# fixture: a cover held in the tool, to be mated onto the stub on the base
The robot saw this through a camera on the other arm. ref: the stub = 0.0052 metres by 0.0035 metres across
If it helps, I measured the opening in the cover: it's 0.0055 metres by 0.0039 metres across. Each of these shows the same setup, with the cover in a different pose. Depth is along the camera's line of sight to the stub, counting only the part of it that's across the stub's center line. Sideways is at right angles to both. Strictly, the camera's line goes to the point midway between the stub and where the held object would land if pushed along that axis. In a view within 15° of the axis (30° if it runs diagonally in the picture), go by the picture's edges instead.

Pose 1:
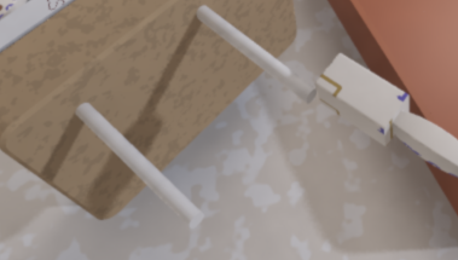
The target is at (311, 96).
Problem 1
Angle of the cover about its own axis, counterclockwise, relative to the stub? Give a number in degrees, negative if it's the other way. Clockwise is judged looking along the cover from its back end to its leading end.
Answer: 5

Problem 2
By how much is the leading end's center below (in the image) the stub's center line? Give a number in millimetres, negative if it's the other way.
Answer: -6.3

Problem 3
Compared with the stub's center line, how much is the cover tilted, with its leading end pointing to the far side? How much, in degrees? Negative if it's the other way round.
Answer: 2
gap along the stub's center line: 1.0 mm

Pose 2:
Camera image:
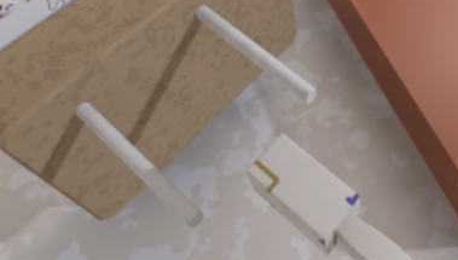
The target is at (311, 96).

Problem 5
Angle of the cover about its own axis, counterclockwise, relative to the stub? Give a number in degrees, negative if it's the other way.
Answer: 0

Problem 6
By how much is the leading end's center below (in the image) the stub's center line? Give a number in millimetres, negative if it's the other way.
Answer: 16.9

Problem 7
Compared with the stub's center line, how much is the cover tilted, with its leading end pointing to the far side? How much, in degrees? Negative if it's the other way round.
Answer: 0
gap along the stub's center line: 7.1 mm

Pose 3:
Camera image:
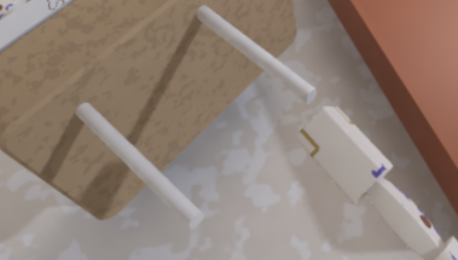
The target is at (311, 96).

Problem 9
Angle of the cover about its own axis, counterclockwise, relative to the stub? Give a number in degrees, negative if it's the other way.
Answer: 28

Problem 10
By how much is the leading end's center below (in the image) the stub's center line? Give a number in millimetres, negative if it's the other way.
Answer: 4.0
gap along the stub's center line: 4.7 mm

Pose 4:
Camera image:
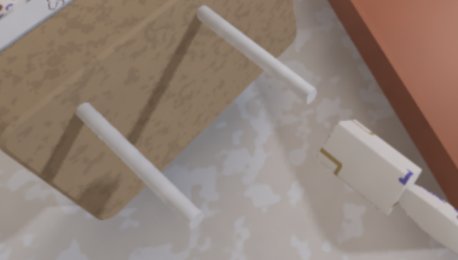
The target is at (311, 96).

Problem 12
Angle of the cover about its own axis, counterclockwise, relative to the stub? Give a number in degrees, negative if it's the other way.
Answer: 32

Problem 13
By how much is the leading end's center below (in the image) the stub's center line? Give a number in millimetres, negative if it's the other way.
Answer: 4.3

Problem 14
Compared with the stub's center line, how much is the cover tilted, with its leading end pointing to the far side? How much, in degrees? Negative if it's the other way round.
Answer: 1
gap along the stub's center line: 11.4 mm

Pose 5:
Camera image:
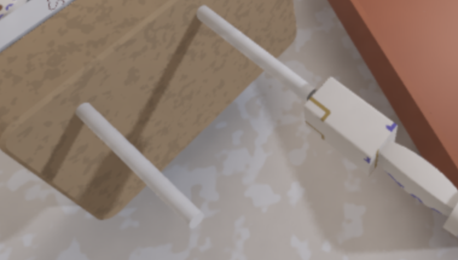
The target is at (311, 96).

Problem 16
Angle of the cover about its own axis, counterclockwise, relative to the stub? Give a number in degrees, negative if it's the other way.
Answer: 0

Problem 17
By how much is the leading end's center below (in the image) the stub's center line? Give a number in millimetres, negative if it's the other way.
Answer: 0.0

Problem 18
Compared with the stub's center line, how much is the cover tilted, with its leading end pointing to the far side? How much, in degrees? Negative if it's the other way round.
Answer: 0
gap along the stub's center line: 2.0 mm

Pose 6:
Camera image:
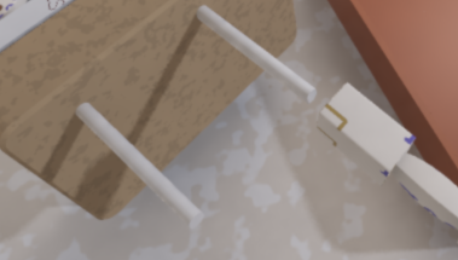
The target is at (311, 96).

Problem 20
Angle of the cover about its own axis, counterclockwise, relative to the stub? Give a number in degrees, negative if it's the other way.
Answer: -1

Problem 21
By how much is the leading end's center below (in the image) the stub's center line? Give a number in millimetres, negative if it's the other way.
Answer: -0.9

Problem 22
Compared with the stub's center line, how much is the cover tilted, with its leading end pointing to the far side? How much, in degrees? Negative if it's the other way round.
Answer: -6
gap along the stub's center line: 6.8 mm

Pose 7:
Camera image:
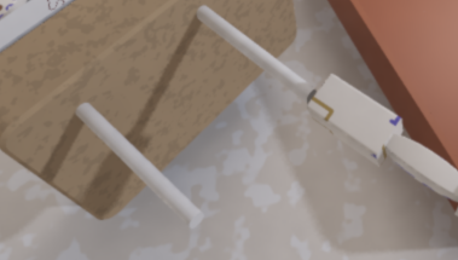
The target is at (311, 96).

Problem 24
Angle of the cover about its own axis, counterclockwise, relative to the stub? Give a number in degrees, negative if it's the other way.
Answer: 10

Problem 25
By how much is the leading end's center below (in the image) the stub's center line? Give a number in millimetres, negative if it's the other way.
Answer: -1.4
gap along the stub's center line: 2.5 mm

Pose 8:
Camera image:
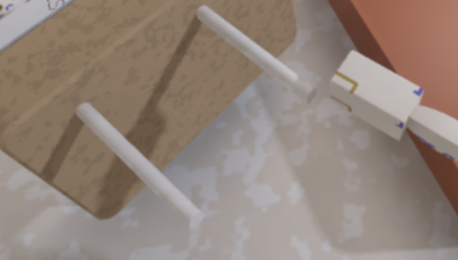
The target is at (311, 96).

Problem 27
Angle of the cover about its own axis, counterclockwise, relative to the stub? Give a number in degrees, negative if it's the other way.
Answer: 1

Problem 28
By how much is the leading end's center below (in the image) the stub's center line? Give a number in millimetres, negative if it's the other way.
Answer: -8.4

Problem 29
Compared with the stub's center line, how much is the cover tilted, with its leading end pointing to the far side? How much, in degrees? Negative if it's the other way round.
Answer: -5
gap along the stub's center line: 2.6 mm
